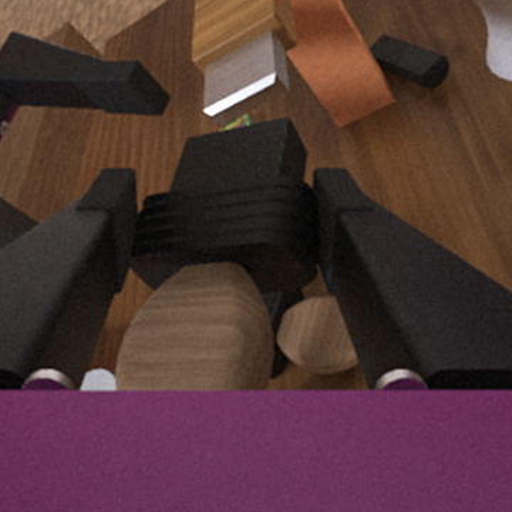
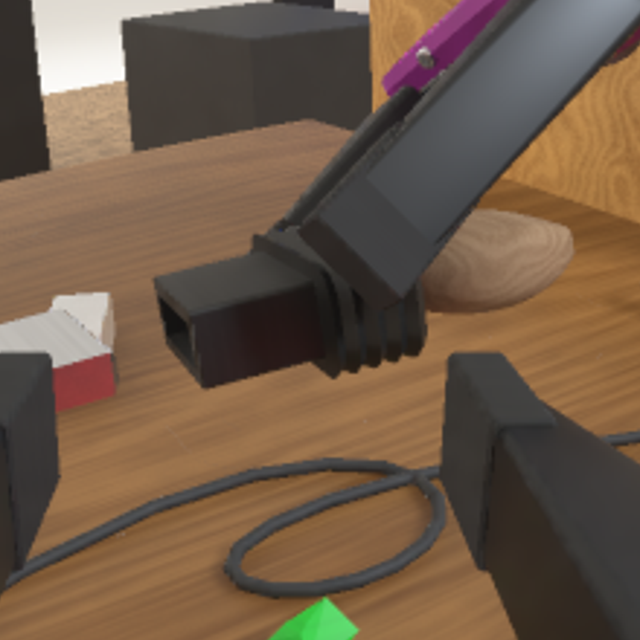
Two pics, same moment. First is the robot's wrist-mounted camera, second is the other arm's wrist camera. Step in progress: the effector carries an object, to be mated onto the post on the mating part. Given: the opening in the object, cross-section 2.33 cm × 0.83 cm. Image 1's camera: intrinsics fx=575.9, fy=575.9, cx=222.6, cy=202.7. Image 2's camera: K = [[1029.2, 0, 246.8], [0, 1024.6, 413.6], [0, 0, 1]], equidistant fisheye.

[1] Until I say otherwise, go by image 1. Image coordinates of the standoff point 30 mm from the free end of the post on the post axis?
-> [249, 188]

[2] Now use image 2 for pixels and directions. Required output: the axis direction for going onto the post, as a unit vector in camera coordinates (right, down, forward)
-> [-0.87, 0.28, -0.40]

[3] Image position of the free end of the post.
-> [95, 347]

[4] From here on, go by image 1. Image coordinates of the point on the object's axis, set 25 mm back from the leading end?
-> [226, 225]

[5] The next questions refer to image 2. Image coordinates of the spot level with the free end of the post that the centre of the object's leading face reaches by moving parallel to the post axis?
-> [97, 352]

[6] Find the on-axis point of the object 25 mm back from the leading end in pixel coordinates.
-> [311, 296]

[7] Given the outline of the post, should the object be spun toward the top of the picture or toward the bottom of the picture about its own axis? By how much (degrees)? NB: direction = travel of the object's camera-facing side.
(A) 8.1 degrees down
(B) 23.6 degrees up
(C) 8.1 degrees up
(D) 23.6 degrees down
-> A

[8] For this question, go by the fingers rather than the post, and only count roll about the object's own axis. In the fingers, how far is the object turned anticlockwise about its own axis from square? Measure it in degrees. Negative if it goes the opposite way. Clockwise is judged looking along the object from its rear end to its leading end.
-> 26.3

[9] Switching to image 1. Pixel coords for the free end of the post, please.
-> [246, 104]

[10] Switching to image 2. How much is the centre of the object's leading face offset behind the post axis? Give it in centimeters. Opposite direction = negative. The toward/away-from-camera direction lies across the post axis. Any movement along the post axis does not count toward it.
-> 0.0

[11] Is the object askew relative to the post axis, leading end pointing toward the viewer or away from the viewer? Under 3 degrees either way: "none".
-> away

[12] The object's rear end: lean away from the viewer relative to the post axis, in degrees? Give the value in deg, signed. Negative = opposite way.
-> -12.0

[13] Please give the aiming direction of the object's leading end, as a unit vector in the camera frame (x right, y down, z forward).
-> [-0.94, 0.26, -0.21]

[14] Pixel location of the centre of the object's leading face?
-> [176, 330]

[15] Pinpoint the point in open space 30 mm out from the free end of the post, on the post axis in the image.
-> [251, 304]

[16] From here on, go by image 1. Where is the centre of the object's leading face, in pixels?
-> [246, 145]

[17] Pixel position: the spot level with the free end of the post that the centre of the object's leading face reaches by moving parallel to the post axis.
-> [245, 107]

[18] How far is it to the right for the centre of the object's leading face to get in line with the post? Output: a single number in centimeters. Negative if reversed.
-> 0.0

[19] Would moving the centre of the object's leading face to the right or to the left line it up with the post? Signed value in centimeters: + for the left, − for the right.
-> 0.0

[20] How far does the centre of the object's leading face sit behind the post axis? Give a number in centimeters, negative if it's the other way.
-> 0.1
